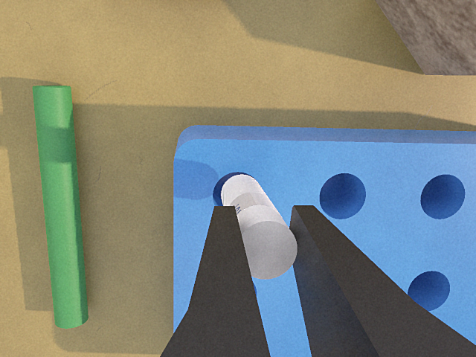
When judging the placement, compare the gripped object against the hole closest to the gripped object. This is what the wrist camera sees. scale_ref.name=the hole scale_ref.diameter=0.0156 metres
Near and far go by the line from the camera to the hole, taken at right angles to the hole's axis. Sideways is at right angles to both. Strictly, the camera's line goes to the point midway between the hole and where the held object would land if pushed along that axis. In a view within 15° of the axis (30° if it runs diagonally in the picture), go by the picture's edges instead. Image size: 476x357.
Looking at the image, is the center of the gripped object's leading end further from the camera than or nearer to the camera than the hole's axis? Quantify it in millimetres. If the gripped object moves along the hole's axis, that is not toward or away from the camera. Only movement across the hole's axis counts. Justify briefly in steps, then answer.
Tip at (241, 193), hole at (237, 195)
Gap along the axis ≈ 8.2 mm
Pushed straight in, it lands at (238, 186)
Its miss has a component of 8.3 px nearer to the camera
Scale that way ≈ 3.04 px/mm
Offset = 8.3 / 3.04 = 2.7 mm
=> 2.7 mm nearer

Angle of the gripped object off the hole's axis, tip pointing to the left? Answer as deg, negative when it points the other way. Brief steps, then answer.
Tip at (241, 193)
30 mm back along its center line: (255, 224)
If it were straight, that would be at (254, 228)
The difference has a component of 1.5 px to the right
At about 4.33 px/mm, that's 1.5 / 4.33 = 0.3 mm
Its rear end leans asin(0.3 / 30) = 1° that way, so its tip points to the left
=> 1

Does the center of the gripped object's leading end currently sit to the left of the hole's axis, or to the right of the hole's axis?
right

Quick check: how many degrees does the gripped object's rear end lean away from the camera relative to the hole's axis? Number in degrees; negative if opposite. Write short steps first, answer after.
Tip at (241, 193)
30 mm back along its center line: (255, 224)
If it were straight, that would be at (254, 228)
The difference has a component of 3.1 px nearer to the camera
At about 4.06 px/mm, that's 3.1 / 4.06 = 0.8 mm
Its rear end leans asin(0.8 / 30) = 2° that way, so its tip points further from the camera
=> -2
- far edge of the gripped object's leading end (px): (247, 209)
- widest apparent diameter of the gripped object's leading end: 36 px
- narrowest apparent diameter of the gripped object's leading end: 35 px
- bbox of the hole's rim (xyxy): [212, 172, 261, 219]
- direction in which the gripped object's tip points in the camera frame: [-0.10, -0.21, 0.97]
